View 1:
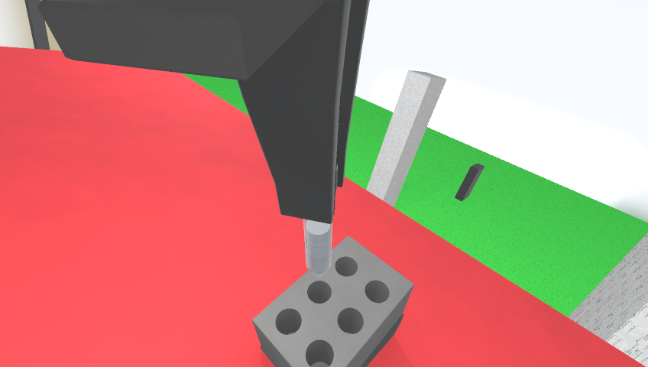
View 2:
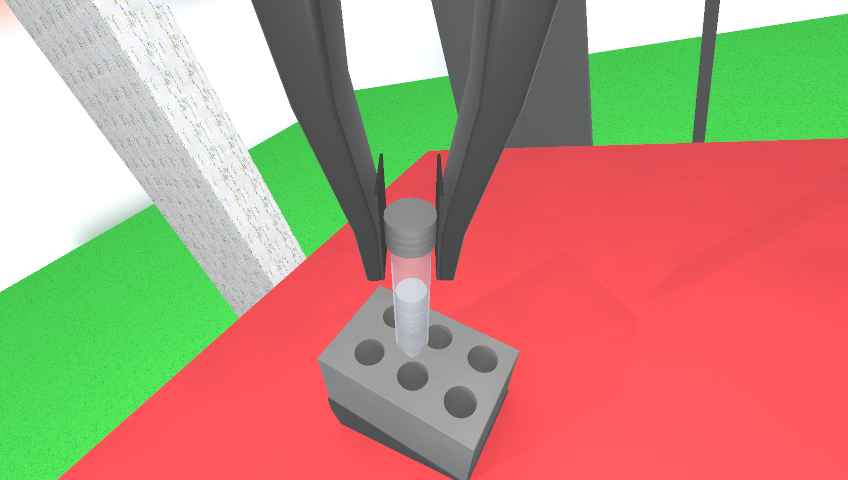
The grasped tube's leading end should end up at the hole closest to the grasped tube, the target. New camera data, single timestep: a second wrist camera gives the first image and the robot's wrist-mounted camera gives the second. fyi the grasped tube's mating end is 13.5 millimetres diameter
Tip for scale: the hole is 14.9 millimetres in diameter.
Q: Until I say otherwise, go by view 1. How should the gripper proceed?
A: It's lined up and straight, so push it straight in.
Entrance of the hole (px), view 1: (319, 291)
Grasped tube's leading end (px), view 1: (318, 274)
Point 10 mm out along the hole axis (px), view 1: (319, 283)
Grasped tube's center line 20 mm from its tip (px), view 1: (318, 254)
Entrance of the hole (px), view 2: (412, 375)
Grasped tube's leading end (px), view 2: (412, 354)
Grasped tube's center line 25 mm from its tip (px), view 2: (411, 320)
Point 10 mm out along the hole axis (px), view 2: (412, 364)
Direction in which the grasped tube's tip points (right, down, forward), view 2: [-0.01, 0.72, 0.69]
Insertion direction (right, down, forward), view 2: [-0.01, 0.73, 0.69]
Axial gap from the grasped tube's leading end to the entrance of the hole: 0.019 m
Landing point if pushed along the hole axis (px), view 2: (412, 376)
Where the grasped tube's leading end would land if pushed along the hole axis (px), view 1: (319, 291)
